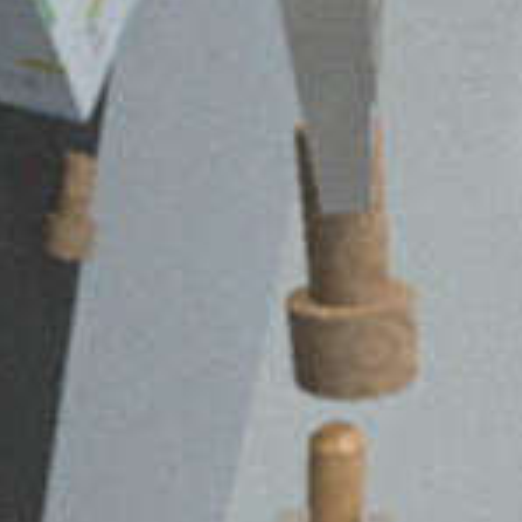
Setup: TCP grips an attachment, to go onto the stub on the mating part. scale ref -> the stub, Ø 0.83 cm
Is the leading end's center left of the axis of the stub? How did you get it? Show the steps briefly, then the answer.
Leading end at (356, 376), stub at (337, 427)
Gap along the axis ≈ 7.4 mm
Pushed straight on, it lands at (354, 425)
Its miss has a component of 16.7 px right
Scale that way ≈ 7.14 px/mm
Offset = 16.7 / 7.14 = 2.3 mm
Answer: no

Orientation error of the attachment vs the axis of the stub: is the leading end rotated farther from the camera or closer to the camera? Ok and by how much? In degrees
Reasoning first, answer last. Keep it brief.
If it were straight, the attachment would be seen about 69° from end-on
It's seen about 67° from end-on
Its tail end leans 69 - 67 = 2° closer to the camera, so its leading end points farther from the camera
Answer: 2 degrees farther

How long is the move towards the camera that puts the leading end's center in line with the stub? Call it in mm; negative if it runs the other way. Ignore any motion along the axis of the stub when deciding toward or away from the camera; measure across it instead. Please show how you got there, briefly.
Leading end at (356, 376), stub at (337, 427)
Gap along the axis ≈ 7.4 mm
Pushed straight on, it lands at (354, 425)
Its miss has a component of 2.2 px farther from the camera
Scale that way ≈ 2.9 px/mm
Offset = 2.2 / 2.9 = 0.8 mm
Answer: +0.8

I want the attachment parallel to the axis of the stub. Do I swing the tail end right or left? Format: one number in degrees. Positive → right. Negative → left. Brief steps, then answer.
Leading end at (356, 376)
20 mm back along its center line: (345, 234)
If it were straight, that would be at (361, 233)
The difference has a component of 15.7 px left
At about 7.68 px/mm, that's 15.7 / 7.68 = 2.0 mm
Its tail end leans asin(2.0 / 20) = 6° that way, so its leading end points right
Answer: +6

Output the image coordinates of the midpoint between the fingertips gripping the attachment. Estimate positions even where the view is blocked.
(351, 194)

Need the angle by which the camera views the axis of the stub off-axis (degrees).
66

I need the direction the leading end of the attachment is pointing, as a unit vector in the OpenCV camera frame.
[0.07, 0.91, 0.41]

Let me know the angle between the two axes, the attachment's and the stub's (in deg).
6
